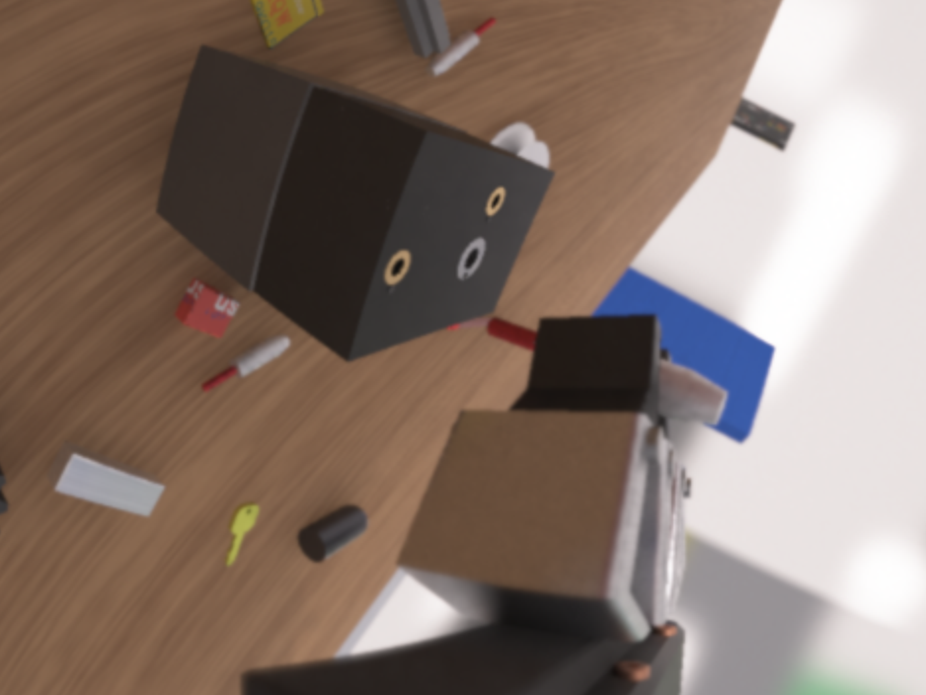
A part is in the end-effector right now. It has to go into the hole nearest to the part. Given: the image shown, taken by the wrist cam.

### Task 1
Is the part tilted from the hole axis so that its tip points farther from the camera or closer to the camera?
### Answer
Farther
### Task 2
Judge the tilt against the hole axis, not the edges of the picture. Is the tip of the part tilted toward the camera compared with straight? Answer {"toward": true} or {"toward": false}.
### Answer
{"toward": false}
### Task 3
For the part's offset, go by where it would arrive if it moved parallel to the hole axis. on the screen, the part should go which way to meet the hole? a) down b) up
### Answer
b
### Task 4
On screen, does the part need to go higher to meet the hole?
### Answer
Yes
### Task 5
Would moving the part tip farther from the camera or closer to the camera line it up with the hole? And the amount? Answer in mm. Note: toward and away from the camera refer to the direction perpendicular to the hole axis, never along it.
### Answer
0.1 mm farther
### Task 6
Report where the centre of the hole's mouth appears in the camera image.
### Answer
(397, 267)
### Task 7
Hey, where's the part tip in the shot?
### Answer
(490, 325)
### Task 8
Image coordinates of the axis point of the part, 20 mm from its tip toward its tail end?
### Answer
(576, 356)
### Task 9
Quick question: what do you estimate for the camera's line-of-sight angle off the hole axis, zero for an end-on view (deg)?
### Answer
59
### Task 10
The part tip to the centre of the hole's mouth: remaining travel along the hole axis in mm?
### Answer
25.6 mm
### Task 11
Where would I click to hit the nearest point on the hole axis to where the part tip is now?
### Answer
(492, 322)
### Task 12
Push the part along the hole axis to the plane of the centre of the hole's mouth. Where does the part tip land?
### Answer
(395, 270)
